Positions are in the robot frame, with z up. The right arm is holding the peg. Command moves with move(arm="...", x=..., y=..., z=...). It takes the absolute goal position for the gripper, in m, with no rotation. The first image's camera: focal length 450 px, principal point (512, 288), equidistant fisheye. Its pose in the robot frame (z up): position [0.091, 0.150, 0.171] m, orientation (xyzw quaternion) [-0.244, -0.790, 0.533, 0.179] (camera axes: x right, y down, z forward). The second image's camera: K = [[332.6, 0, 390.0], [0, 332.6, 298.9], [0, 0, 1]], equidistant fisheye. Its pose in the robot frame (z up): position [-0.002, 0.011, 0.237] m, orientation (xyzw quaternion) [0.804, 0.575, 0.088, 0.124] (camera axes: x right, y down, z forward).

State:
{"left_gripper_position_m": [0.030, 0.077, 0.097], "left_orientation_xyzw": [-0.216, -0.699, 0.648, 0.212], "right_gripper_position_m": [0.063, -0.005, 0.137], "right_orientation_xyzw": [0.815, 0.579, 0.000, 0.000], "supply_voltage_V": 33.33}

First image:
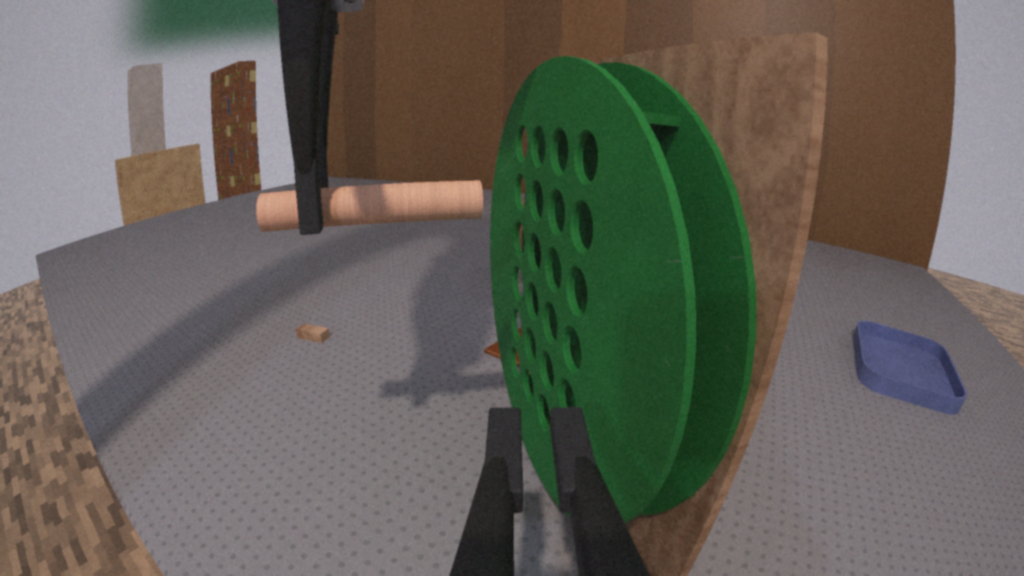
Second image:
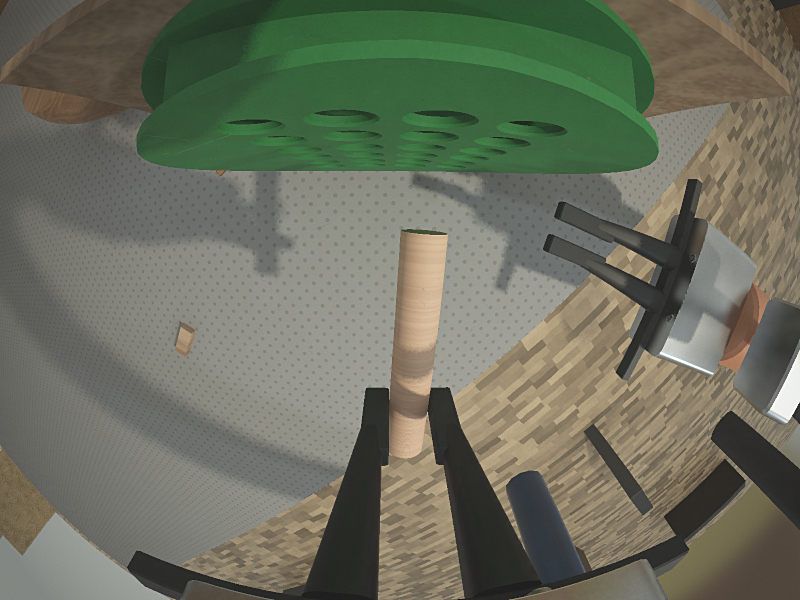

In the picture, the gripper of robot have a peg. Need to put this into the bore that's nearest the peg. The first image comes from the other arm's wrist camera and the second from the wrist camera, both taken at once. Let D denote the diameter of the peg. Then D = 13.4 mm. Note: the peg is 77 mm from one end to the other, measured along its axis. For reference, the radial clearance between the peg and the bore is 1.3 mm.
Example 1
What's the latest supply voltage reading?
33.33 V

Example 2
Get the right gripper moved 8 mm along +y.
move(arm="right", x=0.063, y=0.003, z=0.137)
